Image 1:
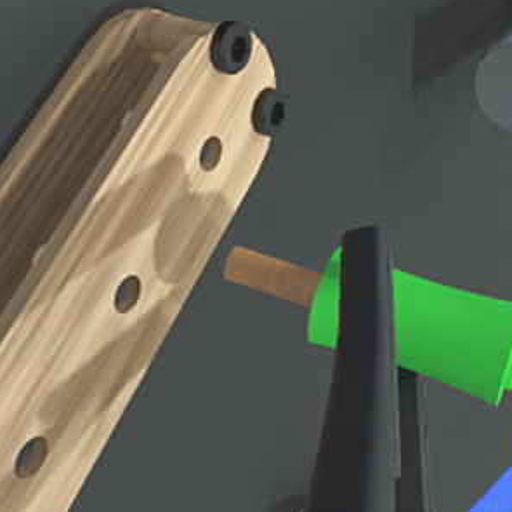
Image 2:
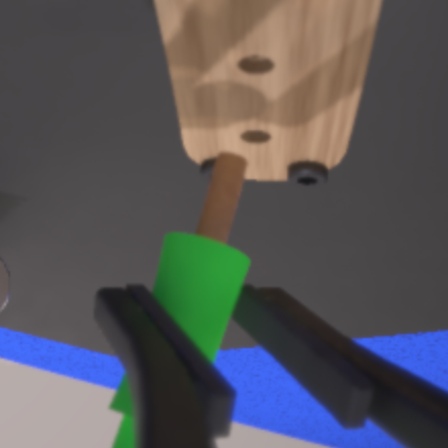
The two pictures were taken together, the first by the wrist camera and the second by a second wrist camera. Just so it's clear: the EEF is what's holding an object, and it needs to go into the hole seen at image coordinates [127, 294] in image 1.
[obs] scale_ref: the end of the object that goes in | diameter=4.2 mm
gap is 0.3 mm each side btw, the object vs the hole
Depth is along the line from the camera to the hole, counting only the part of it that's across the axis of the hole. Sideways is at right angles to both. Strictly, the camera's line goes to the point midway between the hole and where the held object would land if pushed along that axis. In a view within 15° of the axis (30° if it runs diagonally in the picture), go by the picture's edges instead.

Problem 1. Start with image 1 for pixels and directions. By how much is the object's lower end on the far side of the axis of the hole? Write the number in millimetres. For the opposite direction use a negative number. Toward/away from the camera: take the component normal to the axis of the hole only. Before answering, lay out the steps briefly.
Image 1: leading end at (231,262), hole at (127,294)
Image 2: leading end at (233,158), hole at (256,65)
Let g be the gap along the axis, d the offset away from image 1's camera, and s the offset downward in image 1
s ≈ -7.5 mm
In image 1 it looks 10.1 mm out along the axis: 0.8 g + 0.6 d + 0.02 s = 10.1
In image 2 it looks -3.1 mm across the axis (right is positive): -0.96 d - 0.27 s = -3.1
Solving: g = 8.8 mm, d = 5.3 mm
Final answer: +5.3
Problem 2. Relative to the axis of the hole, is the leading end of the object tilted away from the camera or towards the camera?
towards
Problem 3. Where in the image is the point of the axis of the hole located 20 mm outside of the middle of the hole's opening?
(265,344)
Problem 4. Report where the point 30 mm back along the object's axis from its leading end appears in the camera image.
(466,340)
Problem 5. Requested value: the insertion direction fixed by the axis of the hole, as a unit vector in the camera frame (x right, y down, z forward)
[-0.88, -0.21, 0.43]
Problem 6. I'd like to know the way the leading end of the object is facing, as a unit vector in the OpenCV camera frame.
[-0.94, -0.27, 0.20]
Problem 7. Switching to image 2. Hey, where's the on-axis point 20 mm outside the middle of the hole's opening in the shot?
(255,217)
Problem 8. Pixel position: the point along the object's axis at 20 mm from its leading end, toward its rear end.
(190,305)
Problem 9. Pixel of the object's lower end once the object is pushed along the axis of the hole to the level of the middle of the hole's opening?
(233,97)
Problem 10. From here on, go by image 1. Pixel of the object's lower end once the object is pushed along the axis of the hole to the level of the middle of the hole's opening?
(174,244)
